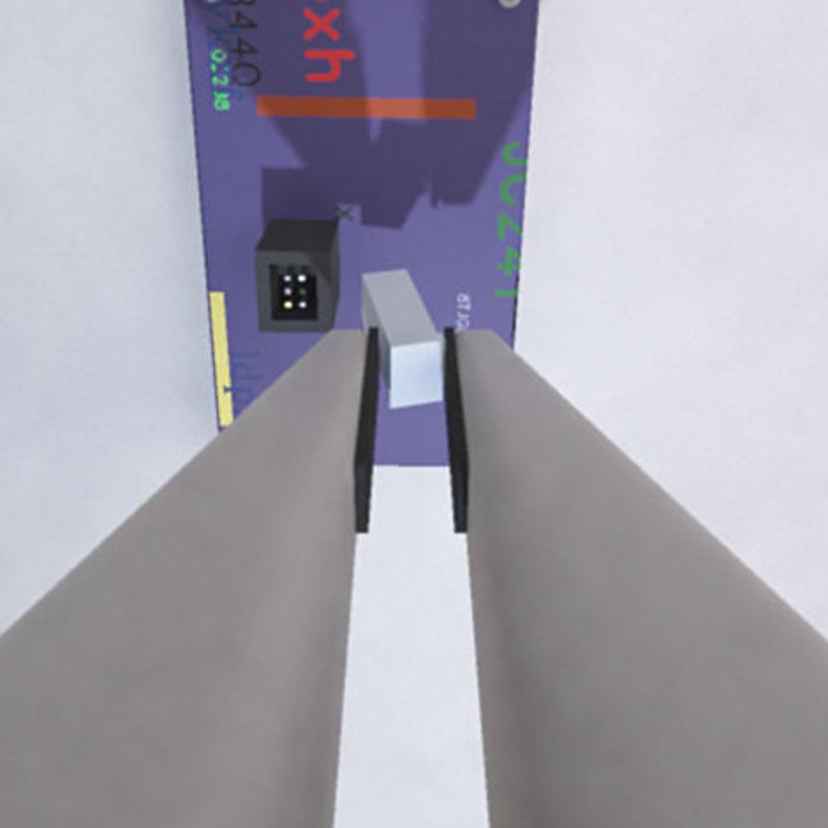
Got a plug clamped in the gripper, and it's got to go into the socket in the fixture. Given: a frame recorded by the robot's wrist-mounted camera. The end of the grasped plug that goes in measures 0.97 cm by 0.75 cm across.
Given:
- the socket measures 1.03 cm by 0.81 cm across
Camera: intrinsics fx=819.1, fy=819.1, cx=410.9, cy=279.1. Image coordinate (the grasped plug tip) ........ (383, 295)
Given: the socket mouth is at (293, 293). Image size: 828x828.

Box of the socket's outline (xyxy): [268, 264, 318, 320]
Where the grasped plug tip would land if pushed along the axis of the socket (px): (383, 291)
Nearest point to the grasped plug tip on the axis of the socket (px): (292, 297)
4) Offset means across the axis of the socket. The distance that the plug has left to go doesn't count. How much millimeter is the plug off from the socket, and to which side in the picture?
15 mm to the right
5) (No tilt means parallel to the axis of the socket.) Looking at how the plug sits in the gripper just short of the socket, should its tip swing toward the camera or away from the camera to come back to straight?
Its tip should swing 7° away from the camera.
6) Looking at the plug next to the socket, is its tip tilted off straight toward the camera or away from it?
Its tip is tilted off toward the camera.
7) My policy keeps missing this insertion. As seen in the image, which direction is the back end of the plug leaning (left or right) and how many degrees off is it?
Right, 16 degrees
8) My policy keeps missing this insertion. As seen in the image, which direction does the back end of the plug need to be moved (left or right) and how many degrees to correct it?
Left, 16 degrees
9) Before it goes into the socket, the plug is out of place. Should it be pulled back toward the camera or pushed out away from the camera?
Pushed out
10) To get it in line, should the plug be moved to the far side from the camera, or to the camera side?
To the far side from the camera, 4 mm.
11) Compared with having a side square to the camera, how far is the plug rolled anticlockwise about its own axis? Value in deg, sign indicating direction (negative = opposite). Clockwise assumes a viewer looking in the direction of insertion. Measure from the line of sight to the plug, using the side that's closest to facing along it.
-19
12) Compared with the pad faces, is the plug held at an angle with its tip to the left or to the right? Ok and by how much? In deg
Left, 14°
